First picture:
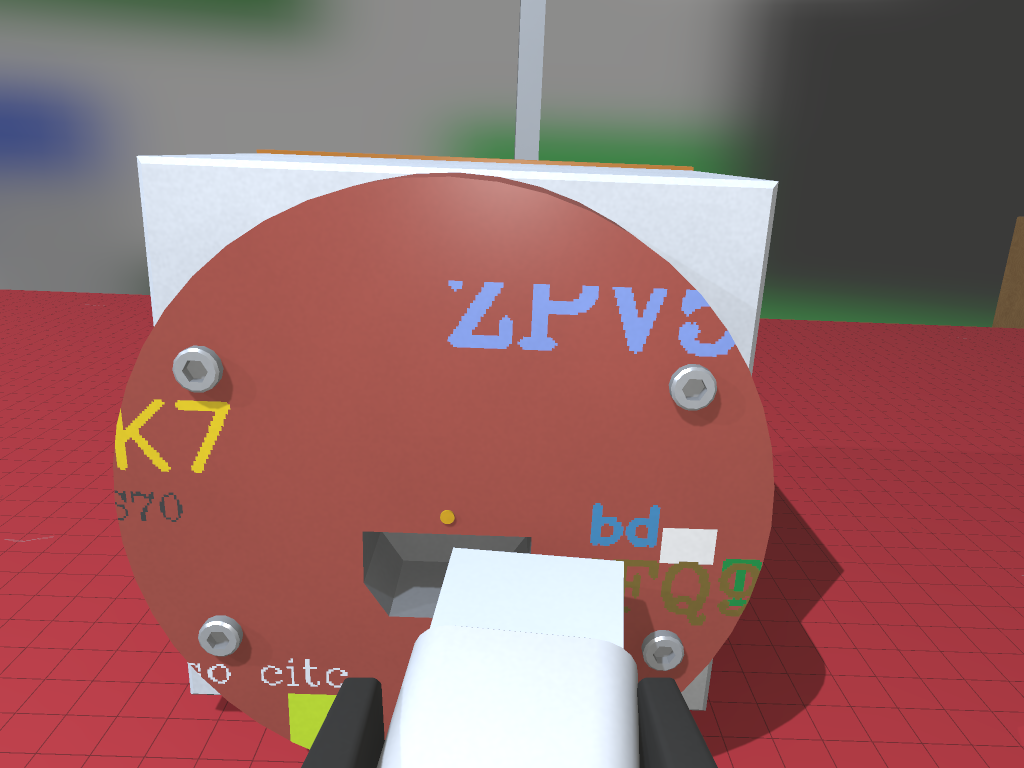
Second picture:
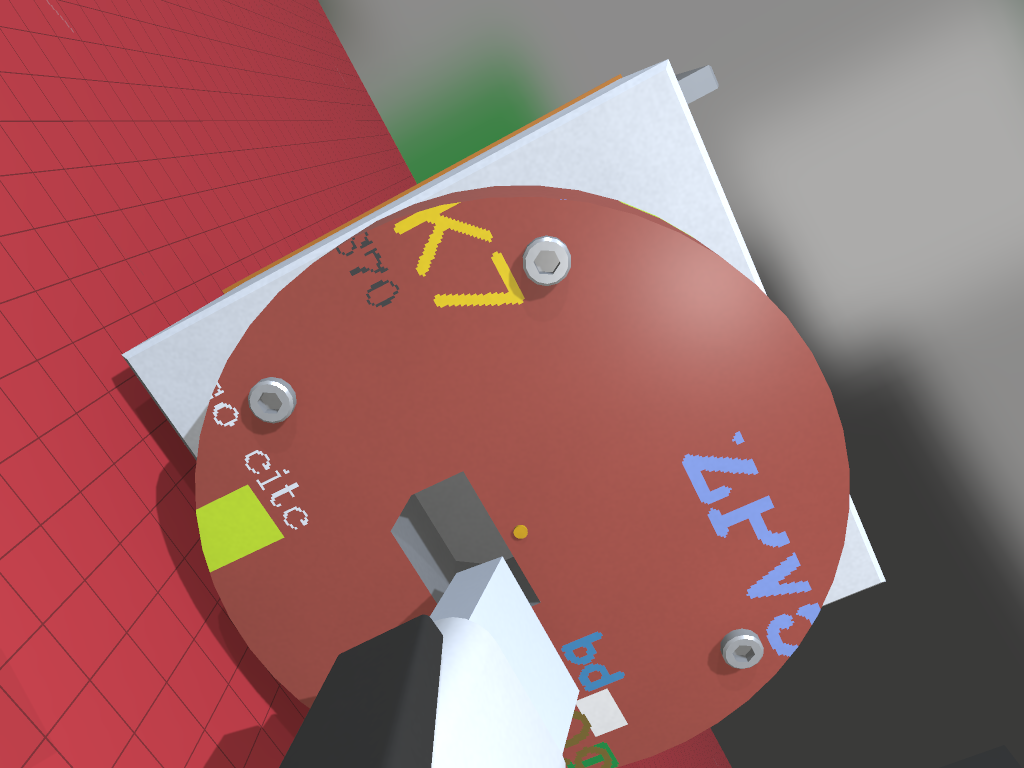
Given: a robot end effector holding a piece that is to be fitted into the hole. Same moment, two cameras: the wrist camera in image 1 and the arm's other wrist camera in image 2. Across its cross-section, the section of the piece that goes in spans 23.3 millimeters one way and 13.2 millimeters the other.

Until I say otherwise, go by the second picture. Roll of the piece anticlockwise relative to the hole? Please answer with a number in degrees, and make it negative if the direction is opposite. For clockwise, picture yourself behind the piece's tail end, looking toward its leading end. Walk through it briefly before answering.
Across its leading end, its midline runs from (464, 569) to (540, 700)
Matched to the hole, that would run from (467, 568) to (538, 701)
So it's rolled about 2° anticlockwise
Answer: +2
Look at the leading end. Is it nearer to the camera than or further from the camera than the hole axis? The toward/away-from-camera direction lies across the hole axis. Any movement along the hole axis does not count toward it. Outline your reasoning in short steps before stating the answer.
The second picture: leading end at (503, 636), hole at (460, 557)
The first picture: leading end at (537, 588), hole at (446, 577)
Let g be the gap along the axis, d the offset away from the second picture's camera, and s the offset to the right in the second picture
s ≈ 7.1 mm
In the second picture it looks 10.2 mm out along the axis: 0.54 g + 0.84 d - 0.05 s = 10.2
In the first picture it looks 12.9 mm across the axis (right is positive): 0.9 d + 0.43 s = 12.9
Solving: g = 2.5 mm, d = 10.9 mm
Answer: further
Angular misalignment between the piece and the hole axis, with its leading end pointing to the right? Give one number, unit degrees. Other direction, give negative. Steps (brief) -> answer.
Leading end at (503, 636)
20 mm back along its center line: (458, 737)
If it were straight, that would be at (498, 743)
The difference has a component of 41.2 px to the left
At about 8.28 px/mm, that's 41.2 / 8.28 = 5.0 mm
Its tail end leans asin(5.0 / 20) = 14° that way, so its leading end points to the right
Answer: +14
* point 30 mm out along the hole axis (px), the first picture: (424, 730)
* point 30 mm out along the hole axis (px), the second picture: (438, 712)
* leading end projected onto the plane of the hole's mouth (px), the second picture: (503, 624)
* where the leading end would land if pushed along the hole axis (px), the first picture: (536, 578)
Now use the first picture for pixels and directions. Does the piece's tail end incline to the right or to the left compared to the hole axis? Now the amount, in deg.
7° left
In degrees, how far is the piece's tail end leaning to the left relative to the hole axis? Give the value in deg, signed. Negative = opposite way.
+7
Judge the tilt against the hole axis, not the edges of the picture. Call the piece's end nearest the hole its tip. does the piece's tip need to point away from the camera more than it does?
yes
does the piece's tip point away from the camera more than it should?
no
